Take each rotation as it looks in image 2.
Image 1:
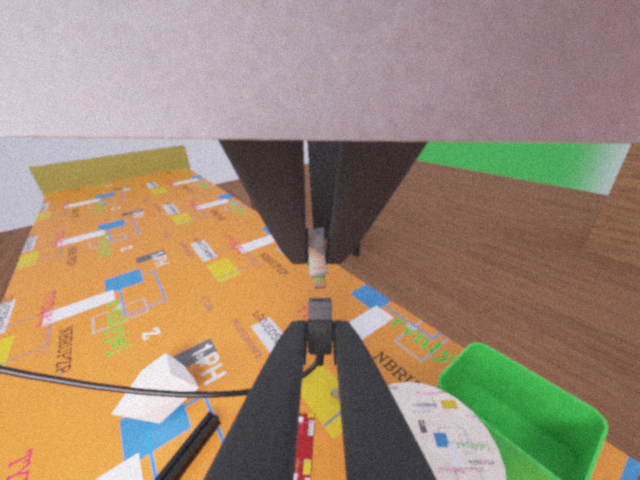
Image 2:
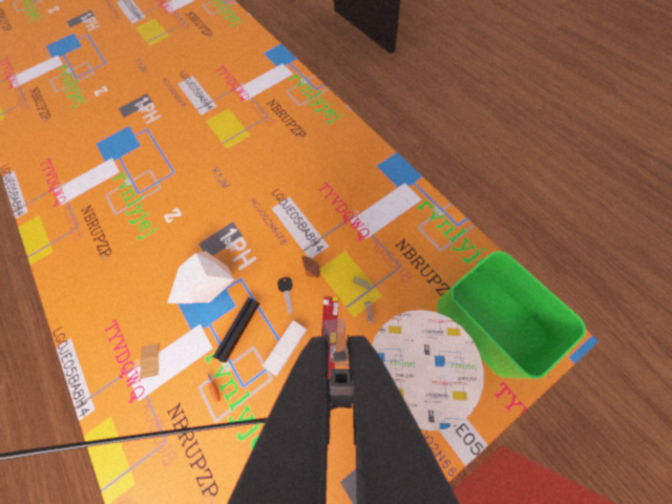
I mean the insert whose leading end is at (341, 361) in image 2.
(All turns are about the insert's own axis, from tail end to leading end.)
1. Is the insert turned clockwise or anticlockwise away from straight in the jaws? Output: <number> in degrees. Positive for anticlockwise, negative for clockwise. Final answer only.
2.4
